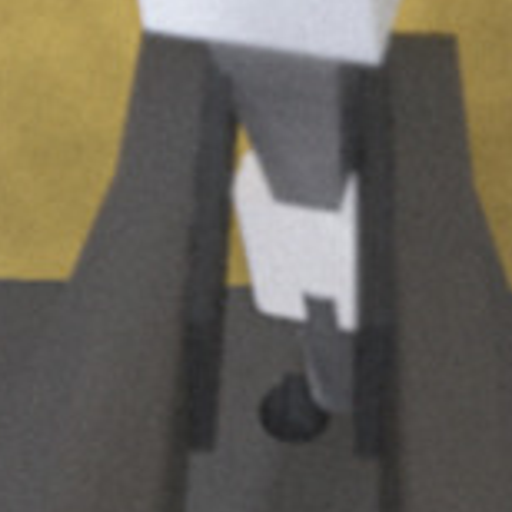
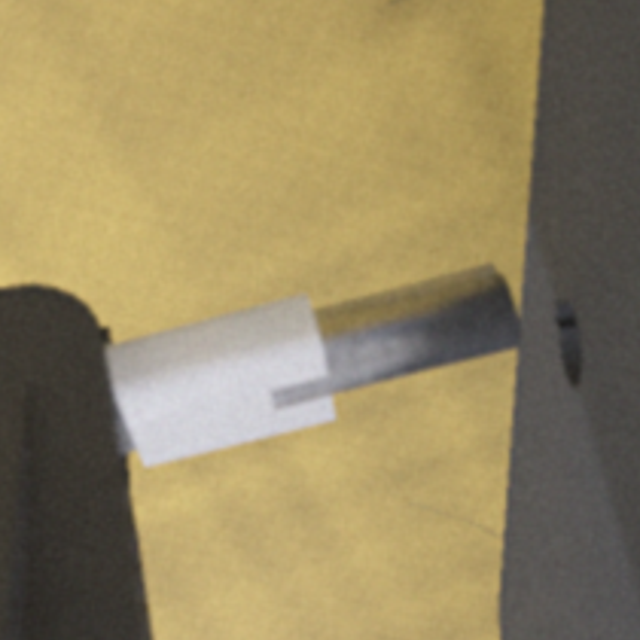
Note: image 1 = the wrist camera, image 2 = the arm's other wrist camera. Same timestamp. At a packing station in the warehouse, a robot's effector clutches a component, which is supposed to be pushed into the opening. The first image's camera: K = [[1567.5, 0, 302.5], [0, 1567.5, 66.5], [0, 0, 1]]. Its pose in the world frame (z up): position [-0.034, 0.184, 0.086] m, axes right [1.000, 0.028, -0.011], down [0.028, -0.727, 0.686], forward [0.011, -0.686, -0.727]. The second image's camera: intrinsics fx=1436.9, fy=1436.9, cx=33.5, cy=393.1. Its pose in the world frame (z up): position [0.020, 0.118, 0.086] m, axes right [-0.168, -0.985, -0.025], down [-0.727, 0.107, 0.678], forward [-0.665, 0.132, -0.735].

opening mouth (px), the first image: [294, 412]
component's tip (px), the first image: [344, 385]
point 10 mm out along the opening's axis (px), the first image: [298, 314]
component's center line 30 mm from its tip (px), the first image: [296, 59]
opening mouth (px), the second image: [570, 344]
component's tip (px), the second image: [509, 309]
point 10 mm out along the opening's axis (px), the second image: [375, 365]
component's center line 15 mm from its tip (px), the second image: [222, 383]
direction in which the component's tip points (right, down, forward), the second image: [0.96, -0.25, -0.15]
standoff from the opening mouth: 3.2 mm
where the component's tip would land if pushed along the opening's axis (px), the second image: [575, 301]
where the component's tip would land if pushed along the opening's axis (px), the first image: [341, 415]
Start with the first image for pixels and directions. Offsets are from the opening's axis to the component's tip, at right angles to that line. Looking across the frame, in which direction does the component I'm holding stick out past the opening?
To the right.
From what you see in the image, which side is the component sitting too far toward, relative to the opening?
The right
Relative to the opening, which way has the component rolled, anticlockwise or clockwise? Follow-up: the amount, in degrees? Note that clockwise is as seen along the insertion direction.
clockwise, 16°
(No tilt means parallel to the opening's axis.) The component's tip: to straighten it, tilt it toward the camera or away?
Toward, by 5°.
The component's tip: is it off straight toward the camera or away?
Away, by 5°.
